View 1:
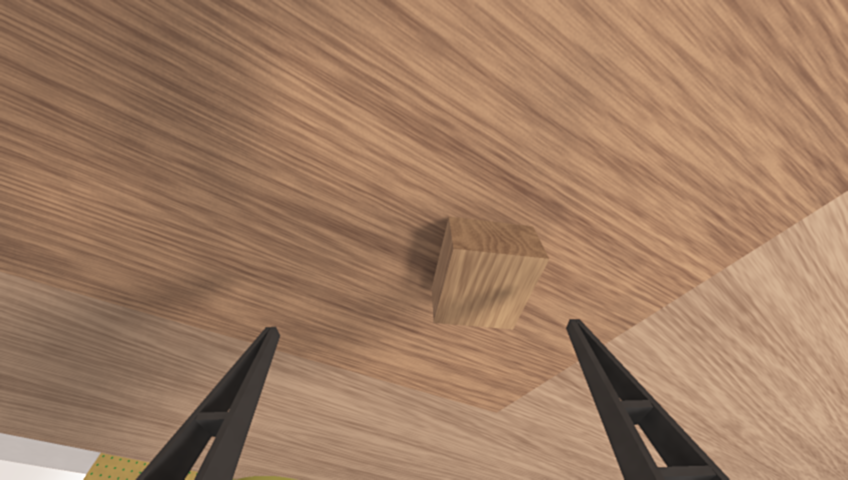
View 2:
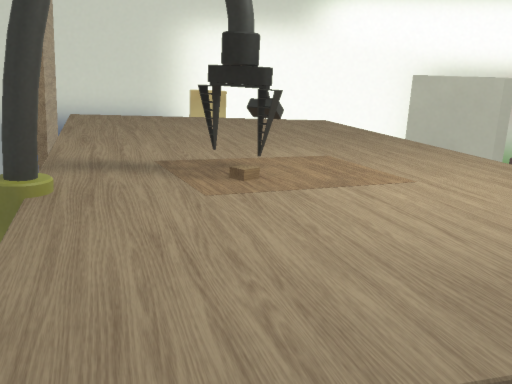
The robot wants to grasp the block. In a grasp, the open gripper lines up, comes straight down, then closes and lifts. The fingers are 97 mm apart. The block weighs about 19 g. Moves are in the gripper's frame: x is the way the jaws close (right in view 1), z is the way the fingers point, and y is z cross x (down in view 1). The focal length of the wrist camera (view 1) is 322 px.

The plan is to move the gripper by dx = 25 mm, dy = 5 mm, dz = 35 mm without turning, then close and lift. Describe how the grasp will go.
It's held firmly, and lifts cleanly.

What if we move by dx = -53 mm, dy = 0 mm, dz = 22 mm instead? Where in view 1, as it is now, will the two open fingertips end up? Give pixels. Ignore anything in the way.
[159, 286] and [410, 280]

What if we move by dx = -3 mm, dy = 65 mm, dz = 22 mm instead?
[323, 372] and [512, 367]

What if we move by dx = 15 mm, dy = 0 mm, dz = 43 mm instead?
[344, 249] and [564, 243]

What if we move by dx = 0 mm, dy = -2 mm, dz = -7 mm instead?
[268, 346] and [577, 338]
